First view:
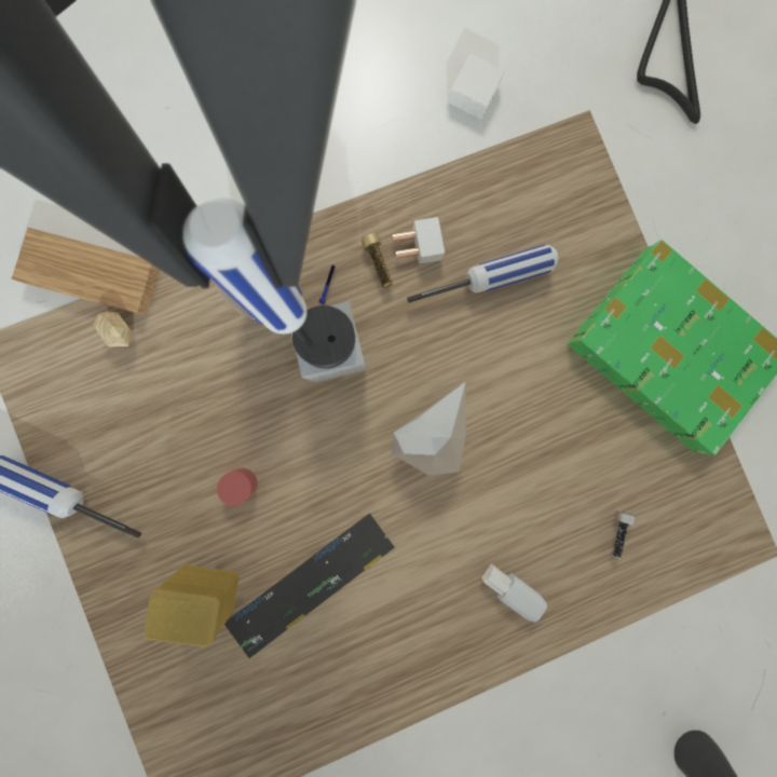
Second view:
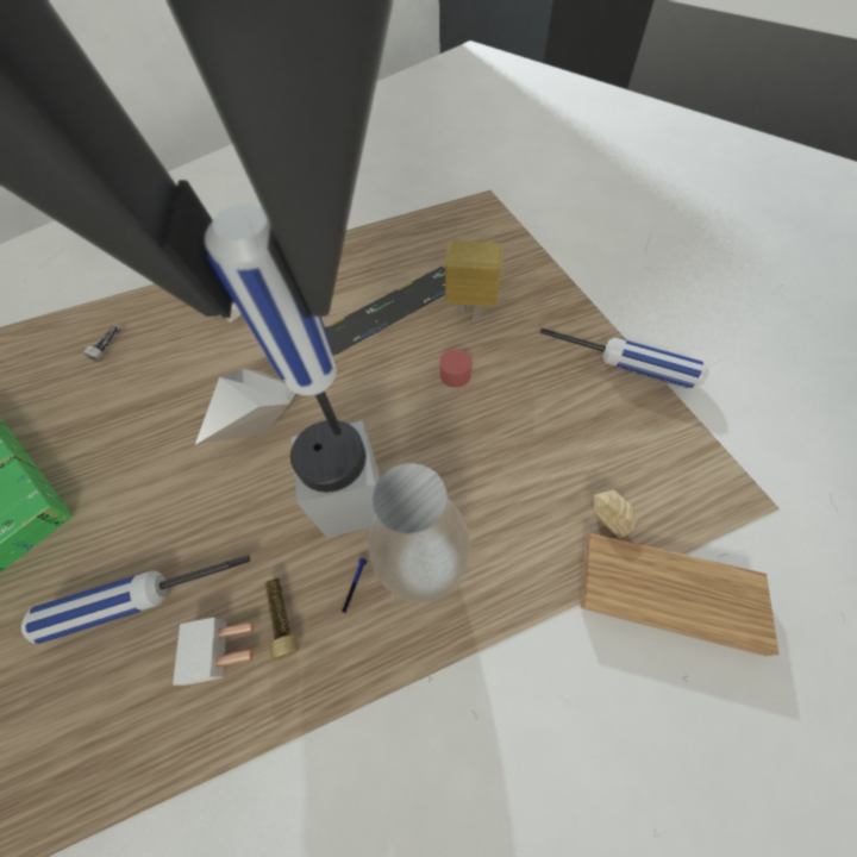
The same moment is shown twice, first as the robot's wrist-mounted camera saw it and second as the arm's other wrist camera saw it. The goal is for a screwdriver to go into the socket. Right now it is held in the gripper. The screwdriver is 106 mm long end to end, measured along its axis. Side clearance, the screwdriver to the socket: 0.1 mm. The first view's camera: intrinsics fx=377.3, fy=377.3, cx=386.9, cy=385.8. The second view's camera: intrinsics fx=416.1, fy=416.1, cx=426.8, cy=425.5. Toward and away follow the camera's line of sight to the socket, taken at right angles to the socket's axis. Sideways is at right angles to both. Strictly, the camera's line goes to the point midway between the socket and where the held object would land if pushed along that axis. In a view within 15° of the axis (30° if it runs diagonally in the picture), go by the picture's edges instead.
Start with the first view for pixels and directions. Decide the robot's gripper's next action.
Swing the screwdriver's tail end 3 degrees right and 6 degrees down in the image, pivoting on its tip. Twist it 14 degrees counterclockwise, as seen from its tail end. Move the screwdriver 10 mm right and 4 mm up in the image. Then push it straight in.

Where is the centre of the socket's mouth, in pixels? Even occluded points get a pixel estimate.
x=331, y=338

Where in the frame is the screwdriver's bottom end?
x=309, y=343

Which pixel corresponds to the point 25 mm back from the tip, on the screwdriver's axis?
x=297, y=329

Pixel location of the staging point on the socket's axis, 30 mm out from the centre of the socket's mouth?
x=324, y=327

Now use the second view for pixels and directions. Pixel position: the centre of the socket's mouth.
x=317, y=447

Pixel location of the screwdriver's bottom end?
x=337, y=431

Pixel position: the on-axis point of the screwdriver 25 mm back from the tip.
x=325, y=404

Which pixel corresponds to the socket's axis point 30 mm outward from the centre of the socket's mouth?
x=296, y=410

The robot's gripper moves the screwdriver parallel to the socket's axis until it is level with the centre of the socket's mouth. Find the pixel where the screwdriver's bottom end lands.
x=341, y=439

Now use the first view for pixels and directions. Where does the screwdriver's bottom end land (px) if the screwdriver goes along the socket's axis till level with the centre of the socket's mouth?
x=311, y=345
